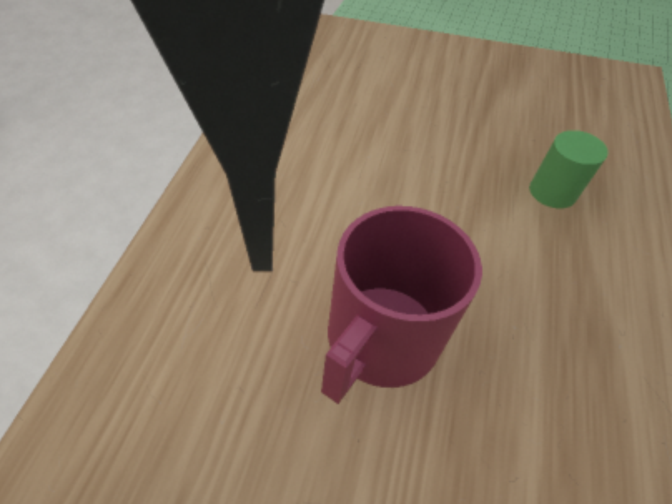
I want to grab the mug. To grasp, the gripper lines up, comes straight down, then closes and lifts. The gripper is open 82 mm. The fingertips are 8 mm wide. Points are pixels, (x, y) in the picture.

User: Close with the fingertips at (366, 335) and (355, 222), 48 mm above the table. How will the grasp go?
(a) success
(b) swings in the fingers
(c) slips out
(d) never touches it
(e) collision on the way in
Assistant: e
